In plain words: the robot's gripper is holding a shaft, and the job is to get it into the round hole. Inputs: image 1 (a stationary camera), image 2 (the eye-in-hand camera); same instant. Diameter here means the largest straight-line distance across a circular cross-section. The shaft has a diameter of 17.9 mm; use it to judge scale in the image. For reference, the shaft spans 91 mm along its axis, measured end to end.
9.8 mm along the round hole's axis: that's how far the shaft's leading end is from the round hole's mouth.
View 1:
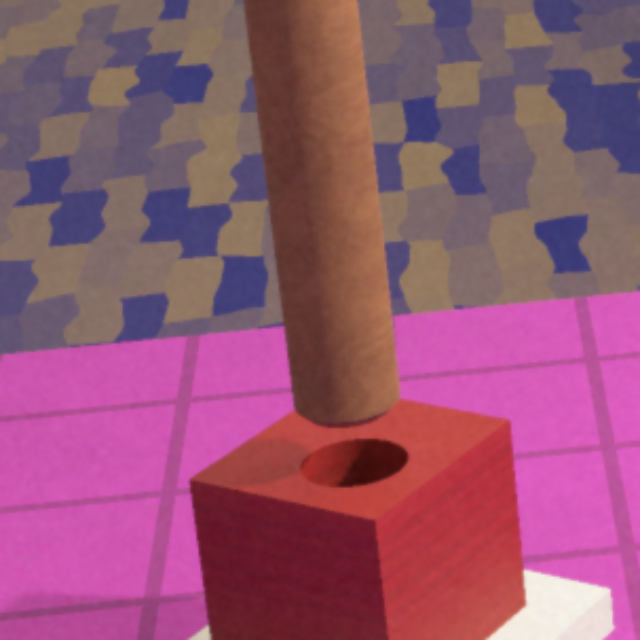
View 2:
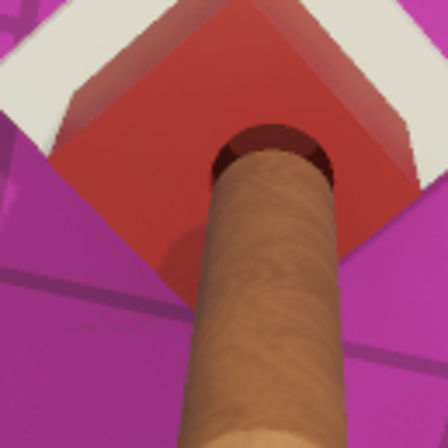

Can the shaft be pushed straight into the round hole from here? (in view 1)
Yes. It's lined up and straight, so slide it straight in.
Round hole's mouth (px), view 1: [354, 462]
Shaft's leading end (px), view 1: [348, 410]
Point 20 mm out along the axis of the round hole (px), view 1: [342, 354]
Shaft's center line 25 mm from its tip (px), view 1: [332, 272]
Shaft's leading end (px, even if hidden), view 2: [272, 205]
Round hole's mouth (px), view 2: [272, 183]
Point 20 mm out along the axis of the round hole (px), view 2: [271, 230]
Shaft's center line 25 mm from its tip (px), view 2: [269, 269]
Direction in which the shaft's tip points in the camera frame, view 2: [0.00, -0.43, 0.90]
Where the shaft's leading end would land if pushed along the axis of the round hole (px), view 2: [272, 183]
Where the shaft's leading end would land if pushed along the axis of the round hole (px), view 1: [354, 462]
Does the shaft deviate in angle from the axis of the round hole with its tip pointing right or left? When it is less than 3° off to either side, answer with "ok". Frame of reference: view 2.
ok
